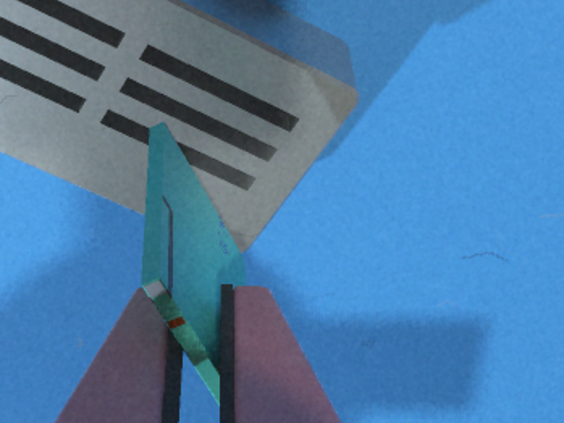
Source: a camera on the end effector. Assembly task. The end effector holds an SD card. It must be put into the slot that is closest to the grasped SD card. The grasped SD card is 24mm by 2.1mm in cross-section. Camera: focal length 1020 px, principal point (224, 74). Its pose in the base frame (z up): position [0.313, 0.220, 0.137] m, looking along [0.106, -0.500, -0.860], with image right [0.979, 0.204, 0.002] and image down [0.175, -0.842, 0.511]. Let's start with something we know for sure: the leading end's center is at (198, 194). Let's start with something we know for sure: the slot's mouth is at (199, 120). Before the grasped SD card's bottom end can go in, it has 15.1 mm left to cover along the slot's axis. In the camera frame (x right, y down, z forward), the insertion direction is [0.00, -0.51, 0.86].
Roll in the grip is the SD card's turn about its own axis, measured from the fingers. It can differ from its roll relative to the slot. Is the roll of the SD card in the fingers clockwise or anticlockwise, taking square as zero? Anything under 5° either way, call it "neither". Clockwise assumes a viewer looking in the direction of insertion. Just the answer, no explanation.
Anticlockwise

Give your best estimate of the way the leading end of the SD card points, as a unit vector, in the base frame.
[-0.02, -0.08, -1.00]

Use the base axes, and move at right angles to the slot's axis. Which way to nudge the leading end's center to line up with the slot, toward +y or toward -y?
+y

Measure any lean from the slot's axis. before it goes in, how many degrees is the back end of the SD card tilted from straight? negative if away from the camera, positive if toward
+4°

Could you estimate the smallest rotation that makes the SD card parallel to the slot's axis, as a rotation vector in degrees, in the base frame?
[5, -1, 0]

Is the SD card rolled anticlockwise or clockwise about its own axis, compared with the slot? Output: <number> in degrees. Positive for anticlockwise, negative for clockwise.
-35

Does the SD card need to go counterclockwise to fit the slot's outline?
Yes

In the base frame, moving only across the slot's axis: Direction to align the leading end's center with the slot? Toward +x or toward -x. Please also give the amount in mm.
-x, 0.5 mm

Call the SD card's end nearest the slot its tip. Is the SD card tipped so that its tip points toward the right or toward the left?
Its tip points toward the left.

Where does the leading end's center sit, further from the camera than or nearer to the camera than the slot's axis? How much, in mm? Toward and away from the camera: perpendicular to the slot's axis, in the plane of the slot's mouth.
Further, 1.8 mm
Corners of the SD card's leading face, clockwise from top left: (149, 127), (164, 120), (243, 257), (230, 263)
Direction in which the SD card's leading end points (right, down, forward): [-0.04, -0.45, 0.89]
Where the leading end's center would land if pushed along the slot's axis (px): (200, 131)
